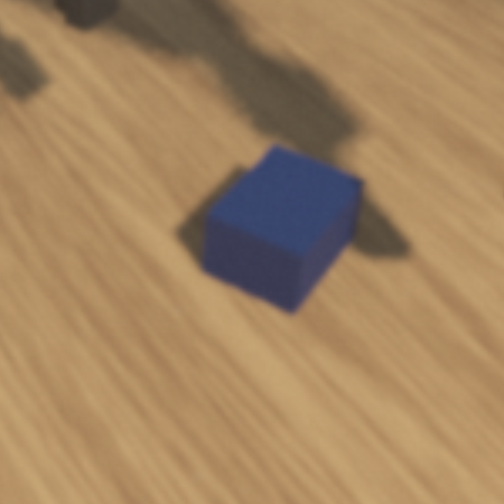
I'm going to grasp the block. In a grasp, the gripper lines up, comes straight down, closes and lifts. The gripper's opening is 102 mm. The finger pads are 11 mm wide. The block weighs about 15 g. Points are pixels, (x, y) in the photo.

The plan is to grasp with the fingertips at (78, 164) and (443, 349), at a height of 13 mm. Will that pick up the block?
Yes
